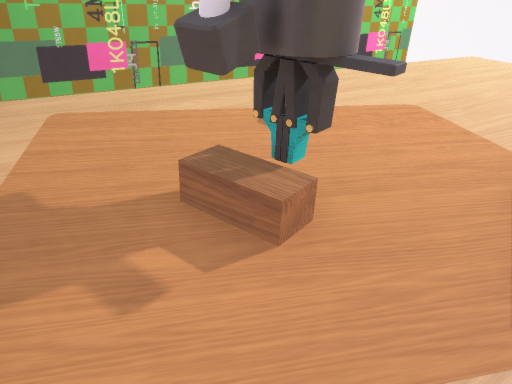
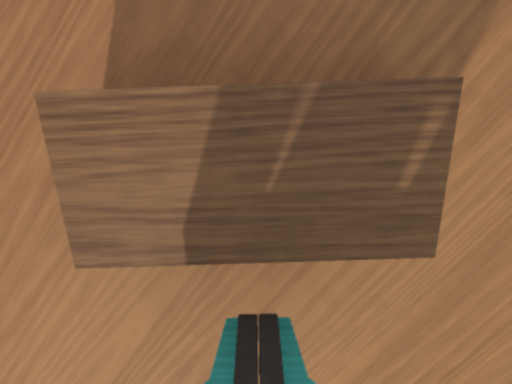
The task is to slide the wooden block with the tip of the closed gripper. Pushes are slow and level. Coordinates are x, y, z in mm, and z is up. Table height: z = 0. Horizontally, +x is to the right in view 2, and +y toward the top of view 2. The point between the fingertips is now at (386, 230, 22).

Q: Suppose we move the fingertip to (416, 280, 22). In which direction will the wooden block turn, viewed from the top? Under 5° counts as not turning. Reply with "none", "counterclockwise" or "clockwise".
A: counterclockwise
